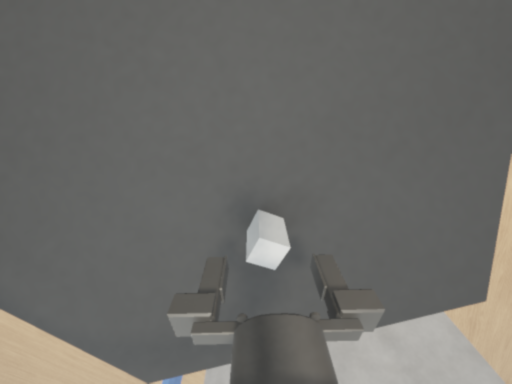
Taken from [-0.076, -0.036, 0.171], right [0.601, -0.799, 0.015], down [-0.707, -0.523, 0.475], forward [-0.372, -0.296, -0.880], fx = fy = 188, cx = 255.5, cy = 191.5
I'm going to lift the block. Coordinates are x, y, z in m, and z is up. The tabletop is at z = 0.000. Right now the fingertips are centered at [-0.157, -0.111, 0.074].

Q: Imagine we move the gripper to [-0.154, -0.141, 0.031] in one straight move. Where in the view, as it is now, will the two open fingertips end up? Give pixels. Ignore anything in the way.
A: [260, 237] and [323, 235]

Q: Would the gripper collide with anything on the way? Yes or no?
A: Yes

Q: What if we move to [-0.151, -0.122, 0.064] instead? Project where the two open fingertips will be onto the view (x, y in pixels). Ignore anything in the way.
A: [245, 252] and [323, 250]

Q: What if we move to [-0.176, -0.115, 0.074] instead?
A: [219, 277] and [297, 275]
